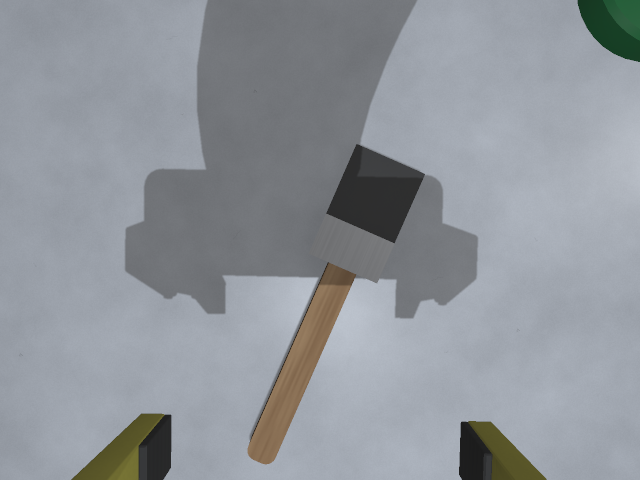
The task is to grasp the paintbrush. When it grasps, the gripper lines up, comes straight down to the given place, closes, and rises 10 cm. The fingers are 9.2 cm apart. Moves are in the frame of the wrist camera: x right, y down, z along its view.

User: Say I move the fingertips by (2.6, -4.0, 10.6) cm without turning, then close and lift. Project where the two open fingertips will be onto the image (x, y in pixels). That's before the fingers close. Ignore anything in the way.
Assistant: (284, 279) and (436, 282)

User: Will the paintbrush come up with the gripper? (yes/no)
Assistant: yes
